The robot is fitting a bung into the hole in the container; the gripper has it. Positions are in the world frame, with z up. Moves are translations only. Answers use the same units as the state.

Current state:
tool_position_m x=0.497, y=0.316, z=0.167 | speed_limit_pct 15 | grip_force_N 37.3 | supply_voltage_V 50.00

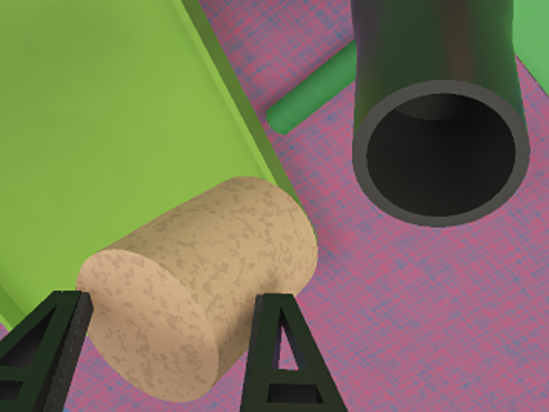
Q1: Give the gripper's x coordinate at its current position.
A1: 0.497 m

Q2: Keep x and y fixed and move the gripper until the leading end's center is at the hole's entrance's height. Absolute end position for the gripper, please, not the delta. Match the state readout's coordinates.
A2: x=0.497, y=0.316, z=0.156

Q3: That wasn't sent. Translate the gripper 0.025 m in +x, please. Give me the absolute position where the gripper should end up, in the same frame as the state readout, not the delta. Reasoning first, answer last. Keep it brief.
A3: Now at x=0.497, y=0.316, z=0.167
Move by x=0.025, y=0.000, z=0.000
x: 0.497 + 0.025 = 0.522
y: 0.316 + 0.000 = 0.316
z: 0.167 + 0.000 = 0.167
Answer: x=0.522, y=0.316, z=0.167
